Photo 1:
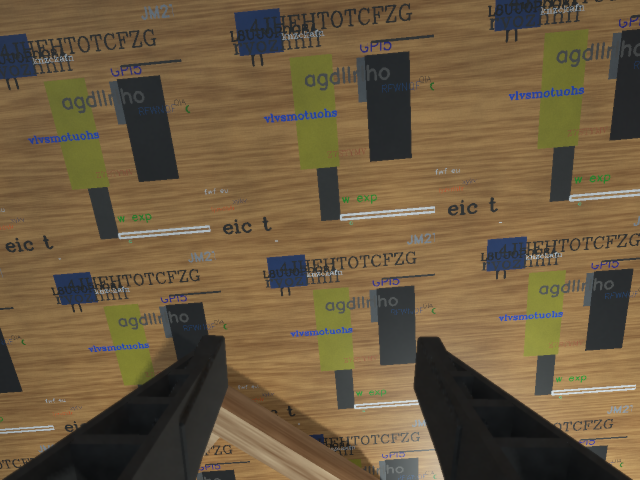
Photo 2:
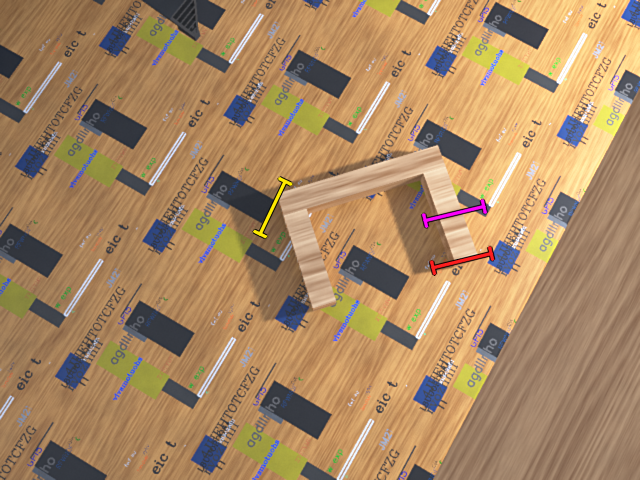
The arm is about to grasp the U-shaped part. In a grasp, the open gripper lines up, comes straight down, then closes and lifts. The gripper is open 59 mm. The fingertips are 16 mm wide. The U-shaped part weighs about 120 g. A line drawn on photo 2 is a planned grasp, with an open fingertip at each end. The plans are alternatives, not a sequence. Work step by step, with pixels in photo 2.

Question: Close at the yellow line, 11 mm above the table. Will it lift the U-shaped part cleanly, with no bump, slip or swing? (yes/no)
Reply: Open fingertips: [260, 234] and [285, 181]
Way in: clear.
The fingers overlap it by 13 mm from their tips.
They meet a corner or a slope.
That's too steep for friction to hold.
Answer: no

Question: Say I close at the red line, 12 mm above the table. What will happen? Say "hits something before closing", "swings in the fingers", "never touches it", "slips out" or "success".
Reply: Open fingertips: [433, 267] and [491, 253]
Way in: clear.
The fingers overlap it by 12 mm from their tips.
Width at the pads: 23 mm
Once gripped, the pads press on it head-on.
Weight: about 120 g
Center of mass: [370, 212], 101 mm horizontally from the middle of where it's gripped
The pads can hold that.
Answer: success
